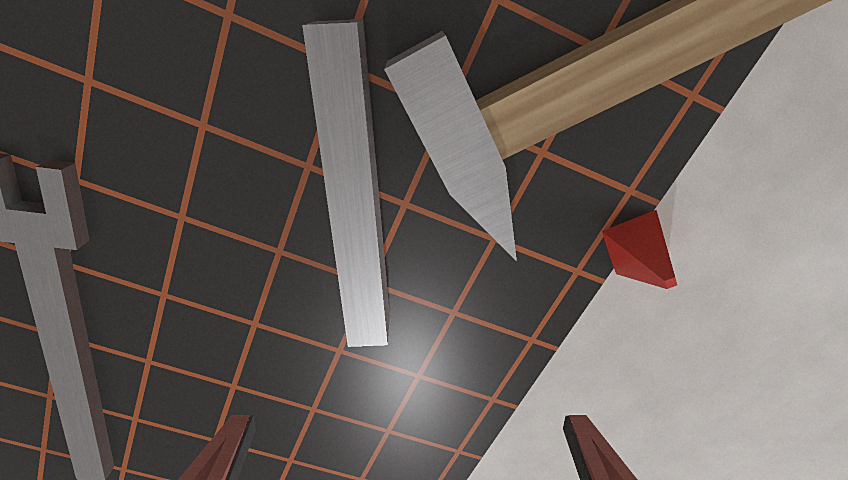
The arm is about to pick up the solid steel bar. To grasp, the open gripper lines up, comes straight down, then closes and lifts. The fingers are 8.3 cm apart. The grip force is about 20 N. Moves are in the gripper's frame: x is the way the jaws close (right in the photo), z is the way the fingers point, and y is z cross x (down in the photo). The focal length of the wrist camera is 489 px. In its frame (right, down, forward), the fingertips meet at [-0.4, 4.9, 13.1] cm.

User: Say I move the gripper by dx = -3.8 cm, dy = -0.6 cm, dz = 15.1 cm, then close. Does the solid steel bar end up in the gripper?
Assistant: Yes.

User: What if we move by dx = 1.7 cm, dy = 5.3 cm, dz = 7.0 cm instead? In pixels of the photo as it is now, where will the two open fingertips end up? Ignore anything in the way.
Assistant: [355, 385] and [541, 385]

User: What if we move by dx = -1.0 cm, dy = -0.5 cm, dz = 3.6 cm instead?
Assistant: [252, 325] and [505, 326]

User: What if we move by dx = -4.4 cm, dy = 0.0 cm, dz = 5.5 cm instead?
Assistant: [178, 303] and [406, 305]

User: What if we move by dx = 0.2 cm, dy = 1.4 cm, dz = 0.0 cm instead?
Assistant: [270, 459] and [564, 458]

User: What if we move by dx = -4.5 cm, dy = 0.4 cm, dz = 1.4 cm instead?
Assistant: [116, 395] and [399, 396]

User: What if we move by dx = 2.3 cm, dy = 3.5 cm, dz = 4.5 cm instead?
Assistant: [362, 395] and [578, 395]

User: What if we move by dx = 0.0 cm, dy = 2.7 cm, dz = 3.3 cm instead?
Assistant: [291, 404] and [526, 404]
